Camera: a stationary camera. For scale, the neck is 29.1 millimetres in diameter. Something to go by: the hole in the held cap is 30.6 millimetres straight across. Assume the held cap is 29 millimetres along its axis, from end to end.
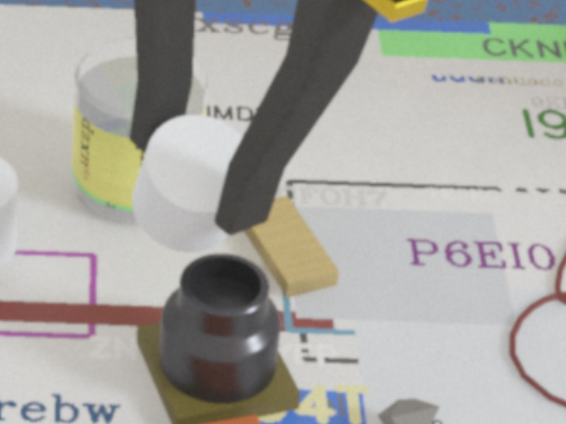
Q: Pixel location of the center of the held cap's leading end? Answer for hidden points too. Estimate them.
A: (184, 204)

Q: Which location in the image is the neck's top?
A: (224, 282)

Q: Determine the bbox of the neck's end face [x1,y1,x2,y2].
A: [181, 253, 267, 313]

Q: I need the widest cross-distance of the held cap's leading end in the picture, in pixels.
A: 106

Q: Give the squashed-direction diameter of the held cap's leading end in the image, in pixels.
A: 92

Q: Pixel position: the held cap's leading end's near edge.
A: (177, 251)

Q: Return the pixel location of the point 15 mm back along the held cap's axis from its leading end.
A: (192, 183)

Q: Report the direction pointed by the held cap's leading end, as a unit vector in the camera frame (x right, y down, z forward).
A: [-0.14, 0.58, 0.80]

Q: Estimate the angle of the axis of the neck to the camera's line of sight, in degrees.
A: 47

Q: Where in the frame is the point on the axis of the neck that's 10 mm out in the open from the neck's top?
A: (226, 259)

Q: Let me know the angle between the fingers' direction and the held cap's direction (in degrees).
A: 22

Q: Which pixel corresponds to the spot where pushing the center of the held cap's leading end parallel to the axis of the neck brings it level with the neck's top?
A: (182, 240)

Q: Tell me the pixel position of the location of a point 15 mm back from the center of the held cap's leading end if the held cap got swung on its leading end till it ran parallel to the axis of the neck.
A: (187, 169)

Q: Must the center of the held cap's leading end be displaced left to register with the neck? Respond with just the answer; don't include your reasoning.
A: no

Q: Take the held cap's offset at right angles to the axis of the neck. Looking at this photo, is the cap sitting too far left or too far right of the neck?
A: It's sitting too far left.

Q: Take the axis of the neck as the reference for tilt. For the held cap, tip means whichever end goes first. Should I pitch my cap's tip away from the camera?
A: No.

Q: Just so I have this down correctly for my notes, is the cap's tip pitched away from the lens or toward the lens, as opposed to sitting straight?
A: Away

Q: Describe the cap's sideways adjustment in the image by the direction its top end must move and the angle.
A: Left, 8°

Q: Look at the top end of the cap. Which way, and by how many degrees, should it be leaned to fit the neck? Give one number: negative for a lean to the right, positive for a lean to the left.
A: +8°

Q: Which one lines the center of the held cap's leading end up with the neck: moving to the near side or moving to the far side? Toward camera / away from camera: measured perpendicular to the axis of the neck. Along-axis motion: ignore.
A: near side

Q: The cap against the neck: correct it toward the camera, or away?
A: toward the camera
